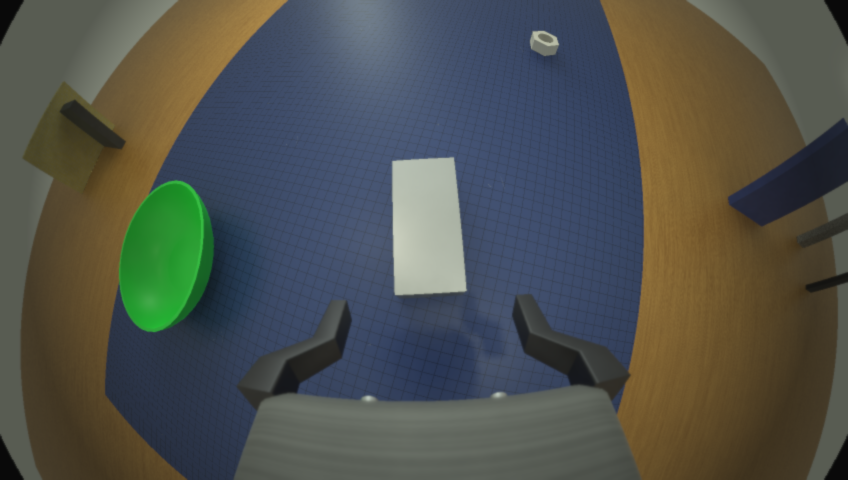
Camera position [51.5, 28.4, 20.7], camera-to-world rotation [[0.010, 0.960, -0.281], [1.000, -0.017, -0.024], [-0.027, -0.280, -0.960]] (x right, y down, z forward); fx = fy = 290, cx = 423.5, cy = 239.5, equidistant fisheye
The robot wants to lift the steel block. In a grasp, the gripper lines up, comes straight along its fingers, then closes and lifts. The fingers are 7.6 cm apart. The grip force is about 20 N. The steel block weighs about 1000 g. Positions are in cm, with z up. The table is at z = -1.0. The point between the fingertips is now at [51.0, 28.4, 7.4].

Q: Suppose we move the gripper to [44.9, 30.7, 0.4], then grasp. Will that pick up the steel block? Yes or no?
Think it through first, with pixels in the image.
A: Open fingertips: [410, 231] and [511, 228]
Their height above the table: 1.4 cm
Way in: a finger hits the steel block at [407, 258].
Answer: No

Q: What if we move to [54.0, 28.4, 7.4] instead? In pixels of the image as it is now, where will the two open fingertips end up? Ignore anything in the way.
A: [349, 374] and [515, 369]

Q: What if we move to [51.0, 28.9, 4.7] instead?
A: [371, 313] and [507, 308]

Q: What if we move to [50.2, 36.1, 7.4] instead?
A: [514, 291] and [639, 279]

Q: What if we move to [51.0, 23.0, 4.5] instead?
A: [279, 309] and [402, 311]
